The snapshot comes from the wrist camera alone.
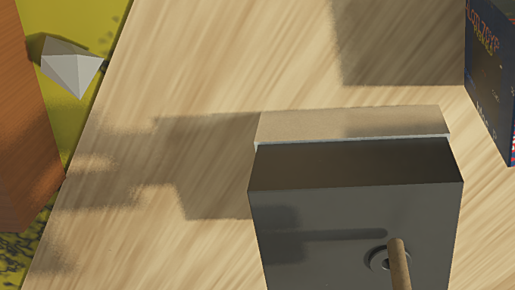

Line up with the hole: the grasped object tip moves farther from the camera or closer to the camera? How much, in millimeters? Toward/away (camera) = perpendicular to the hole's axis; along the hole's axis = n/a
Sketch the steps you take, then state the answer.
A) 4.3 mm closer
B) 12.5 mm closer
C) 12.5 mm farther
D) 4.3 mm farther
Tip at (394, 242), hole at (390, 263)
Gap along the axis ≈ 1.6 mm
Pushed straight in, it lands at (394, 238)
Its miss has a component of 25.2 px closer to the camera
Scale that way ≈ 2.02 px/mm
Offset = 25.2 / 2.02 = 12.5 mm
So: C
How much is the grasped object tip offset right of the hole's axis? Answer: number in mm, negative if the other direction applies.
+2.4
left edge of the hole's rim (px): (381, 265)
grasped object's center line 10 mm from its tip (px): (399, 270)
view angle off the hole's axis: 54 degrees
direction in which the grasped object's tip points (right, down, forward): [-0.02, -0.52, 0.86]
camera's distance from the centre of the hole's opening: 15.2 cm
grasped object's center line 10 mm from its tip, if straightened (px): (399, 270)
